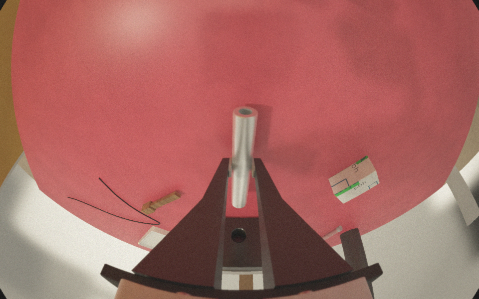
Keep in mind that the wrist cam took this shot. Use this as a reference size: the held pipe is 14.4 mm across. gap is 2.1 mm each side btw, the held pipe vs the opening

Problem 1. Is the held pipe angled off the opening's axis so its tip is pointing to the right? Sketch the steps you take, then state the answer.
Tip at (238, 201)
50 mm back along its center line: (241, 165)
If it were straight, that would be at (239, 168)
The difference has a component of 2.4 px to the right
At about 1.37 px/mm, that's 2.4 / 1.37 = 1.8 mm
Its rear end leans asin(1.8 / 50) = 2° that way, so its tip points to the left
Answer: no

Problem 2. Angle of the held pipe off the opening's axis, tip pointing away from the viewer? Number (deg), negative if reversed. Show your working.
Tip at (238, 201)
50 mm back along its center line: (241, 165)
If it were straight, that would be at (239, 168)
The difference has a component of 2.5 px away from the viewer
At about 1.03 px/mm, that's 2.5 / 1.03 = 2.4 mm
Its rear end leans asin(2.4 / 50) = 3° that way, so its tip points toward the viewer
Answer: -3

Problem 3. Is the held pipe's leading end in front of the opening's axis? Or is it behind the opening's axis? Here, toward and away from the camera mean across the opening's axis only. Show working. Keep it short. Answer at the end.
Tip at (238, 201), opening at (238, 235)
Gap along the axis ≈ 71.1 mm
Pushed straight in, it lands at (238, 227)
Its miss has a component of 7.6 px away from the viewer
Scale that way ≈ 0.71 px/mm
Offset = 7.6 / 0.71 = 10.7 mm
Answer: behind
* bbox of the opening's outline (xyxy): [231, 228, 246, 241]
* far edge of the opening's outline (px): (238, 228)
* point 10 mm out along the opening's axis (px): (238, 232)
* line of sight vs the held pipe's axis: 32 deg
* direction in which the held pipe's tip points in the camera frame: [-0.04, 0.76, 0.65]
